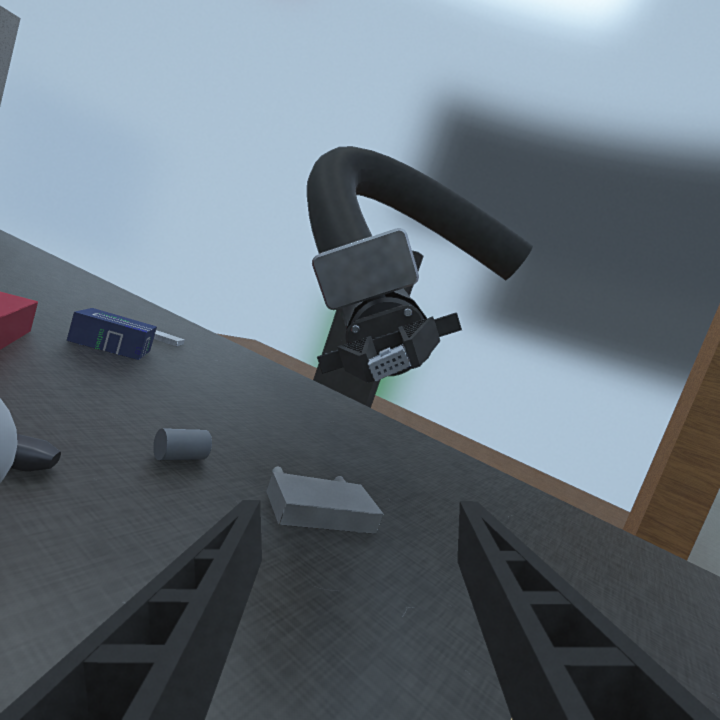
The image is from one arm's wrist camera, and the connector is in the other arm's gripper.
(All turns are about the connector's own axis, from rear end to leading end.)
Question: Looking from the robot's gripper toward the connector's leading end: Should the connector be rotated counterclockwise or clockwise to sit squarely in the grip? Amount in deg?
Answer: 7° counterclockwise
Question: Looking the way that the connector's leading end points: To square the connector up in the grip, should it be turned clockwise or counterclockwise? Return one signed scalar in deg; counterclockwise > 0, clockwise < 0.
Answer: 7
